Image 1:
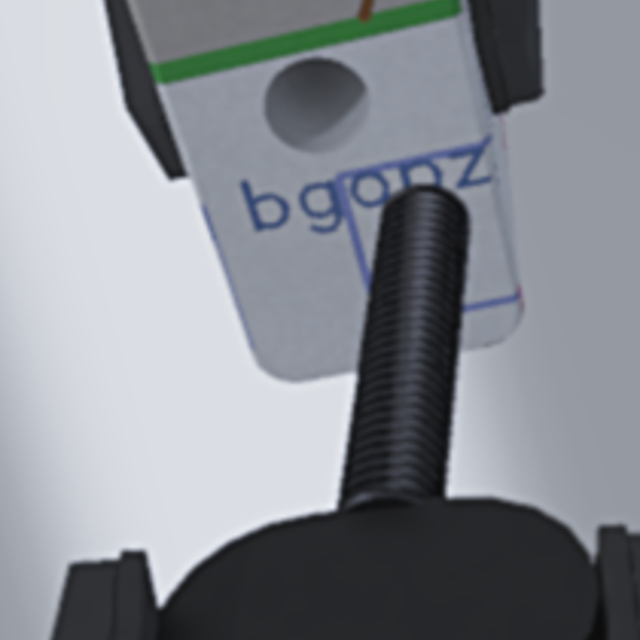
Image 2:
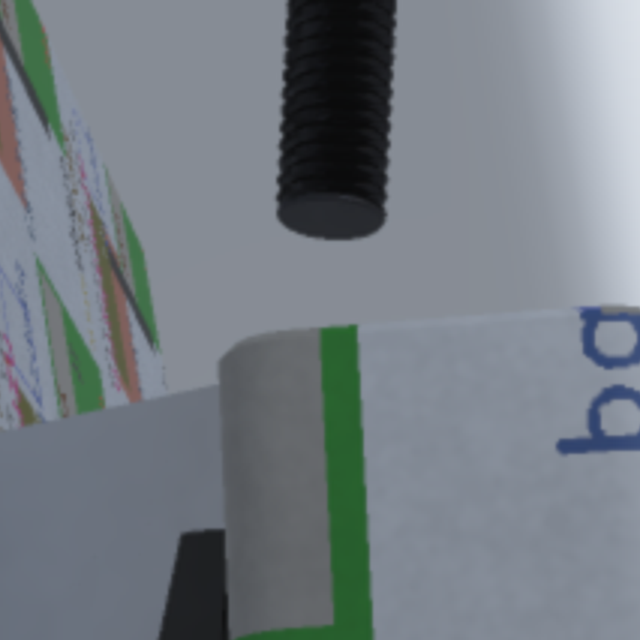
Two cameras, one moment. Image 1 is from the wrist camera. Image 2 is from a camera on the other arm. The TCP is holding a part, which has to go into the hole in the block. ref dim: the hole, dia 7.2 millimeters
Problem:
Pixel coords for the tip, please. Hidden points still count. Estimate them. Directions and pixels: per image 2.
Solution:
[330, 221]

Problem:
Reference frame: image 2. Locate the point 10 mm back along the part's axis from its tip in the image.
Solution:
[340, 40]

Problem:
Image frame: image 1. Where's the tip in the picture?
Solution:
[425, 220]

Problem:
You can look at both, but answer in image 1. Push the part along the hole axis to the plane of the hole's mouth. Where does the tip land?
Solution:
[420, 120]

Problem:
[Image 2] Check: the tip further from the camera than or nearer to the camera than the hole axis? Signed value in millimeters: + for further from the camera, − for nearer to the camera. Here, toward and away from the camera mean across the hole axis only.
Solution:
3

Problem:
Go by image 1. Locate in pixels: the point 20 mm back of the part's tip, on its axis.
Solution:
[400, 430]

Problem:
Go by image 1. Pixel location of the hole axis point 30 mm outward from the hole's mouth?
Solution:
[313, 394]

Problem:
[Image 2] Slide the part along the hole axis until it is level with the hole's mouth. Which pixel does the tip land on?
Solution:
[341, 434]

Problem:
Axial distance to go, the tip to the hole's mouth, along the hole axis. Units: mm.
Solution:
12 mm

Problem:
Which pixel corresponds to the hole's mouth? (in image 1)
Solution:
[317, 106]

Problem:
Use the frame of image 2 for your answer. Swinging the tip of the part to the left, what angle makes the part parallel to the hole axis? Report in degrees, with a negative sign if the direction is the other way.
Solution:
-6

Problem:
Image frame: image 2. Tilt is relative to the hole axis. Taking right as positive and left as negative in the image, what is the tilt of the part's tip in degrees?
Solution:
-6°

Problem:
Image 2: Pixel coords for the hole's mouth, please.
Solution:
[462, 409]

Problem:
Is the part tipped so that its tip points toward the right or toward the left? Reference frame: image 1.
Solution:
Its tip points toward the right.

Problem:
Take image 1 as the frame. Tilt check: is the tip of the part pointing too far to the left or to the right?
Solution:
right
